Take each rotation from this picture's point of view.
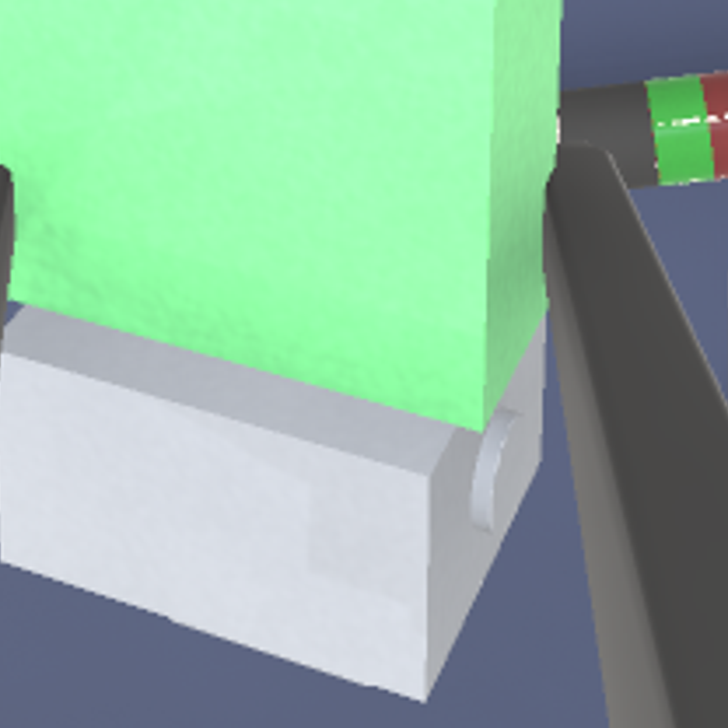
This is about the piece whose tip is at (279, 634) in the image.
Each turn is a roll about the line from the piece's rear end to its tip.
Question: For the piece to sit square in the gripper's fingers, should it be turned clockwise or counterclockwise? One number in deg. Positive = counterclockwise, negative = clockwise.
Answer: 24

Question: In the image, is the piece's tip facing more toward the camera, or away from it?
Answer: Away

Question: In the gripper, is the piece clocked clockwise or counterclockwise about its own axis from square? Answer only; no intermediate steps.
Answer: Clockwise
